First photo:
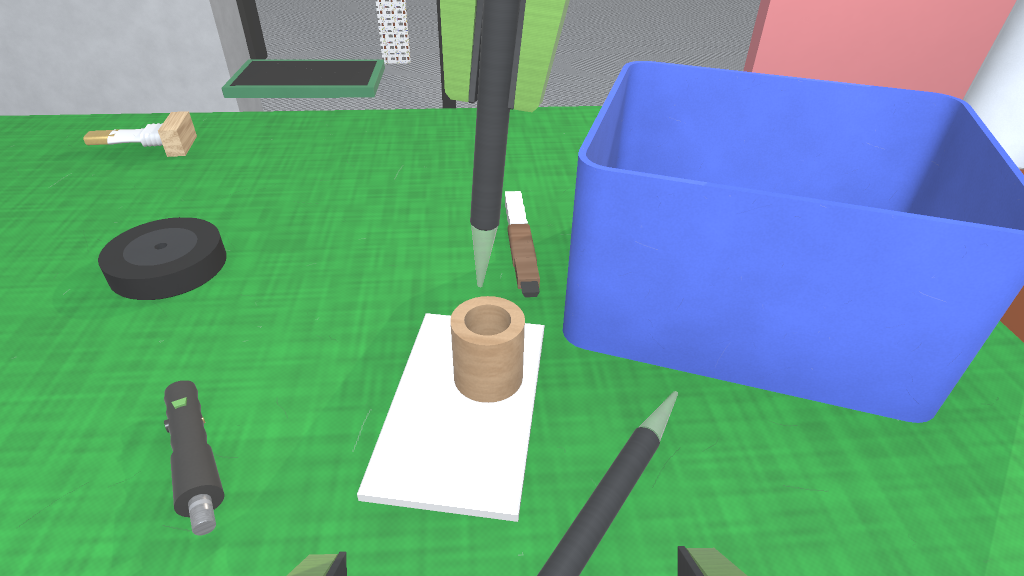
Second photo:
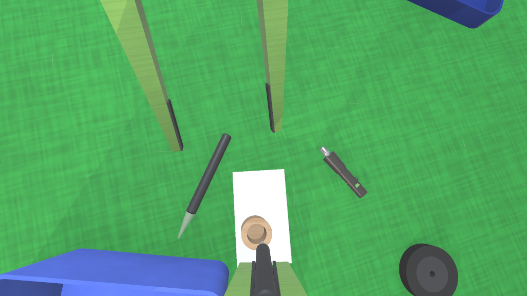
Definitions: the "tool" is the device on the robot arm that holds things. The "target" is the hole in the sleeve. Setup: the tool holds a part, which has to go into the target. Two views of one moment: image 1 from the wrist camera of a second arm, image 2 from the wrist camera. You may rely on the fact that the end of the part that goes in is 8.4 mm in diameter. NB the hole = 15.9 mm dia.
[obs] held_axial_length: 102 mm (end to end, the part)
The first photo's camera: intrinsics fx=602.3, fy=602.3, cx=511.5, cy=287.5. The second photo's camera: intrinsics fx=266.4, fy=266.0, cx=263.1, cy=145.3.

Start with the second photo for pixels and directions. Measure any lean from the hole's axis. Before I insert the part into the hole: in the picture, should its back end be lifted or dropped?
Lifted
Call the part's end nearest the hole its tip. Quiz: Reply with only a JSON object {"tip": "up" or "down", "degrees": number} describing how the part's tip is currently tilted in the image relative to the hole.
{"tip": "up", "degrees": 3}
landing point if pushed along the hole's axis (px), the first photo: [480, 309]
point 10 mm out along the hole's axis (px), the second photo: [257, 235]
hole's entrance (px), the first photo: [487, 319]
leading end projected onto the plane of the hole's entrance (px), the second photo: [261, 239]
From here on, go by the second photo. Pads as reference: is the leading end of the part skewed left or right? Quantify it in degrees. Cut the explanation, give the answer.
0°
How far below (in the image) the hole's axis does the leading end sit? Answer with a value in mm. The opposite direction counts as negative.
+4.7
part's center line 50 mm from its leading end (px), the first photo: [490, 144]
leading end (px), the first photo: [479, 285]
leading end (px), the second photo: [262, 242]
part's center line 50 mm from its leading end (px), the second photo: [263, 261]
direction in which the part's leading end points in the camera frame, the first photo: [-0.09, 0.81, 0.58]
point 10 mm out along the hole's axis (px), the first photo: [487, 296]
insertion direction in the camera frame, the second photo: [-0.09, 0.18, 0.98]
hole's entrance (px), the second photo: [256, 233]
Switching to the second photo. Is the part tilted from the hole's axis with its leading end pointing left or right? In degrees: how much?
right, 4°
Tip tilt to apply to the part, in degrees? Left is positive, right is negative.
+4°
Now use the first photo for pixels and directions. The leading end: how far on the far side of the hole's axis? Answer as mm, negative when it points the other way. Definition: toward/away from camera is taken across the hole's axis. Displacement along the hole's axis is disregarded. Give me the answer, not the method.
+5.5
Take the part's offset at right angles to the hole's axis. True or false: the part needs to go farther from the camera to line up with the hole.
False
